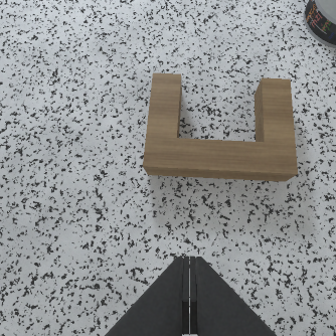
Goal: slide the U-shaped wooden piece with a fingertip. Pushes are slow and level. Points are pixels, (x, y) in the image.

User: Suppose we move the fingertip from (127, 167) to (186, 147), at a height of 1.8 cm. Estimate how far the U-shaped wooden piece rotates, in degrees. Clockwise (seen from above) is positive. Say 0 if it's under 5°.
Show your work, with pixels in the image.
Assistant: In the image, it goes mostly right.
The center of mass is at (218, 136).
The push's line passes through the center of mass.
Pushing right, through the center of mass, slides it with almost no turn.
Answer: 0
